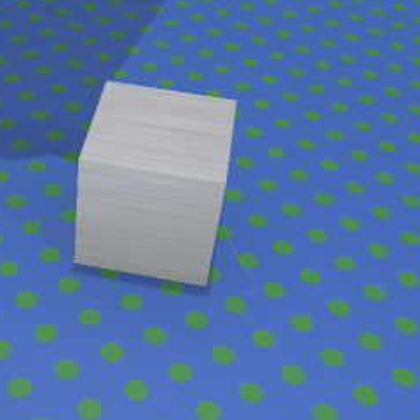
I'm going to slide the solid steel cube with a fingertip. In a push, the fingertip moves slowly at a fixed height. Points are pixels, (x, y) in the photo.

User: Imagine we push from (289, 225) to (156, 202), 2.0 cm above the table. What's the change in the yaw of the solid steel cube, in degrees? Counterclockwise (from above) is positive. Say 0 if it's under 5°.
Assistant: -17

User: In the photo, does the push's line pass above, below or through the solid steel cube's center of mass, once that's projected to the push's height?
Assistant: Below it

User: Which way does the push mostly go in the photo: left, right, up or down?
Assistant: left
